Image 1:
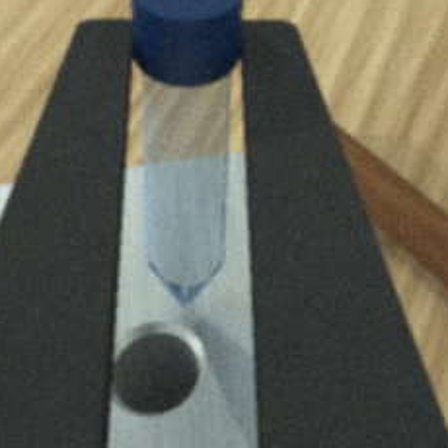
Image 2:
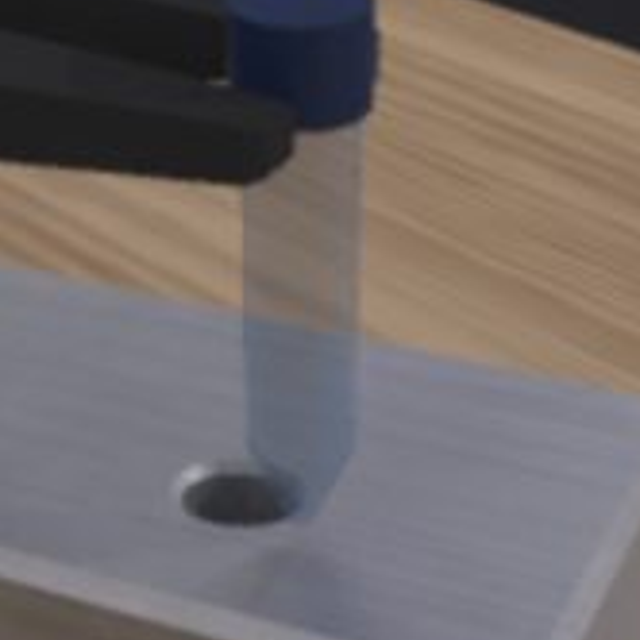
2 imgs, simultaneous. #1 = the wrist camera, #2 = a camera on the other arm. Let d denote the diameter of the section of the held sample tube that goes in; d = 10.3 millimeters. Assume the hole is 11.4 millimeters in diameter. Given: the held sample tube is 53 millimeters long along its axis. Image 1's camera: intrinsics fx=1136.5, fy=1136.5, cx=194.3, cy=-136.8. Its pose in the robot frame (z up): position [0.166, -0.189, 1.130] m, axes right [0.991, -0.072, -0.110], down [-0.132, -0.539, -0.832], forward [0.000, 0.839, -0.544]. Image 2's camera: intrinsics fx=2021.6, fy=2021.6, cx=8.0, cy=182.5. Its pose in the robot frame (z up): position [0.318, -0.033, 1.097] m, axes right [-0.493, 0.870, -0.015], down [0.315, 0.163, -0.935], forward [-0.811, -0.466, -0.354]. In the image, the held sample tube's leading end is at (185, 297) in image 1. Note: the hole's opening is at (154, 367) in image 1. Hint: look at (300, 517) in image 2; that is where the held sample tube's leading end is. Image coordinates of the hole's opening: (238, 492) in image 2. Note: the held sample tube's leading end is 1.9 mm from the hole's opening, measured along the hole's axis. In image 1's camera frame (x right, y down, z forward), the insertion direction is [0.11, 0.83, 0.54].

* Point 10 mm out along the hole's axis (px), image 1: (144, 320)
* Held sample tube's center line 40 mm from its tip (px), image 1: (186, 73)
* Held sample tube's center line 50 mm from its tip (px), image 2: (301, 34)
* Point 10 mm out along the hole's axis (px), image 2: (241, 402)
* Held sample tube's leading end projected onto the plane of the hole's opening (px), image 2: (299, 534)
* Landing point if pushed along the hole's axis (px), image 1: (186, 306)

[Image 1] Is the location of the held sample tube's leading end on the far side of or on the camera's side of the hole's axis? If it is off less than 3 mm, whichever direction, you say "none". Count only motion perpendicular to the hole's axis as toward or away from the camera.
Far side

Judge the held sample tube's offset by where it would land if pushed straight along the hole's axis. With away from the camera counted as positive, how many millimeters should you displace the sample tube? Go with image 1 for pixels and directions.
-7.8 mm

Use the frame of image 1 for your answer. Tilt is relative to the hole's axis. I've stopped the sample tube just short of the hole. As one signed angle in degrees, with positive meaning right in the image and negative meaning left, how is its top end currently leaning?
7°

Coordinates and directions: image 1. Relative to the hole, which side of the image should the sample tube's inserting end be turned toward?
Right

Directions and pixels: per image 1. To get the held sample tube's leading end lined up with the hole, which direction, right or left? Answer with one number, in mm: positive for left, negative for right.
5.7

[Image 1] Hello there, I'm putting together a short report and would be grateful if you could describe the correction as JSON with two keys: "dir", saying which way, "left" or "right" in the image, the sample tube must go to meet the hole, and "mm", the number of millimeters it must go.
{"dir": "left", "mm": 5.7}

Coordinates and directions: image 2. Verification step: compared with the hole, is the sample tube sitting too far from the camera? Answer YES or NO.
NO

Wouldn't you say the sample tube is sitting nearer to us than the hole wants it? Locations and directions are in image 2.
Yes
